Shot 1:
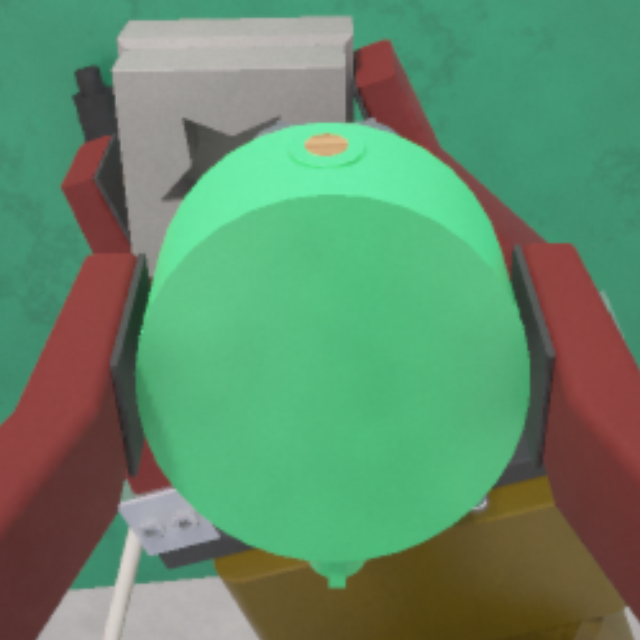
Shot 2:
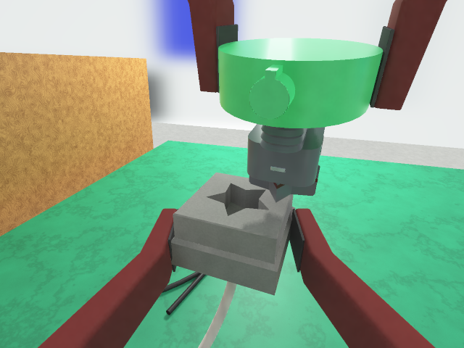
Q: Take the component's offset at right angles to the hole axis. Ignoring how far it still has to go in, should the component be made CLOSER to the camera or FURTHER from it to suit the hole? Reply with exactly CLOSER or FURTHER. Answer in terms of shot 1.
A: FURTHER
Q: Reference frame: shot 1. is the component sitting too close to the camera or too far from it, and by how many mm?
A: too close to the camera, 6 mm
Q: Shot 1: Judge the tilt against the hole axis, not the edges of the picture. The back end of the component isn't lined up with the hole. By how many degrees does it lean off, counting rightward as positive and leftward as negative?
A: +2°
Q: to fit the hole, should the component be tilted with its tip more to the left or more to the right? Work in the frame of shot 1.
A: right
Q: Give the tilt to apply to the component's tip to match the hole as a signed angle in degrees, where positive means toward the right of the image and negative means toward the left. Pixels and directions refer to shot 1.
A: +2°
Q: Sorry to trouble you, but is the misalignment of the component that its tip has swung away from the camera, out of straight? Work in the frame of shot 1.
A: No
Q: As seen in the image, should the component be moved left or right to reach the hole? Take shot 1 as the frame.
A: Left
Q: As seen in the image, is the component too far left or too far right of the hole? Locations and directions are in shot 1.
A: Too far right
